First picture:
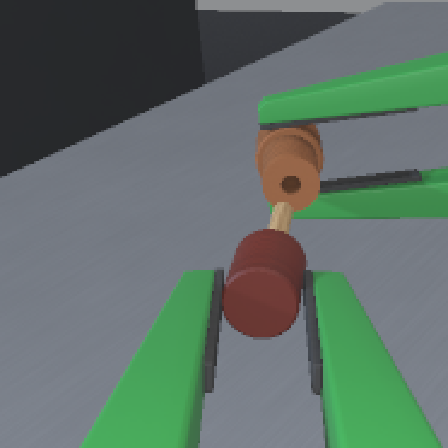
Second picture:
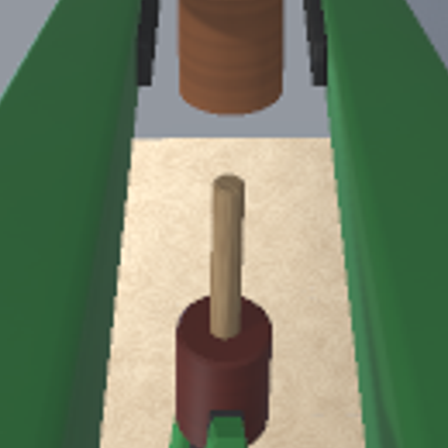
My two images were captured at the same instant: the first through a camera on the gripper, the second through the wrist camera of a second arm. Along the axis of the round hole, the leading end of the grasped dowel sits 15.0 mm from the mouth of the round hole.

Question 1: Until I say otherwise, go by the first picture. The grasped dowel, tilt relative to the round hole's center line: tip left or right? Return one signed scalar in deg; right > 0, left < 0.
6
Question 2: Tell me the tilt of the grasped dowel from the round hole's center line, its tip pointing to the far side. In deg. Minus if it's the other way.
1
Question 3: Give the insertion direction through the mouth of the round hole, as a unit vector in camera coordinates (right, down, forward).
[0.05, -0.39, 0.92]
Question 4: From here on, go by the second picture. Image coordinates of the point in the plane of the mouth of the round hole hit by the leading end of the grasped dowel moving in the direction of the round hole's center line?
(229, 78)
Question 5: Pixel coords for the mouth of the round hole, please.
(230, 86)
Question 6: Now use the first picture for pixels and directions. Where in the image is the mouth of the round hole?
(291, 184)
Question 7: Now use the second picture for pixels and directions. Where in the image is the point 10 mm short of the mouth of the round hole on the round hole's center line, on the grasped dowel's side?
(230, 157)
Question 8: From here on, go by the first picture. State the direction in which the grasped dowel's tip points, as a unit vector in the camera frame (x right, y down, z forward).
[0.15, -0.38, 0.91]
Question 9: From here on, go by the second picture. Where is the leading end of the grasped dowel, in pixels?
(228, 182)
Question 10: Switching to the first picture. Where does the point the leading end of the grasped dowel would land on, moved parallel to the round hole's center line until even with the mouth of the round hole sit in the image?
(282, 184)
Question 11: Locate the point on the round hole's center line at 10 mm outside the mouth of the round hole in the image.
(292, 201)
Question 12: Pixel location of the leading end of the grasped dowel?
(283, 210)
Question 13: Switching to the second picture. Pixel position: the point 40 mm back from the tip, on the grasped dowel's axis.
(222, 404)
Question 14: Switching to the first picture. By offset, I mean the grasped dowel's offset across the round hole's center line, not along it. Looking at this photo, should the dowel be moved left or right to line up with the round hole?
It should be moved right.
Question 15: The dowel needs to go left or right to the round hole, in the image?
Right
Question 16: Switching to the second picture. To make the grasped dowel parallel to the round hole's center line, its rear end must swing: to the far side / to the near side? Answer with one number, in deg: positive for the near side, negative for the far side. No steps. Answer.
6
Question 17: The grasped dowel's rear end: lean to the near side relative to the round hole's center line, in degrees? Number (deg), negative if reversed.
-6
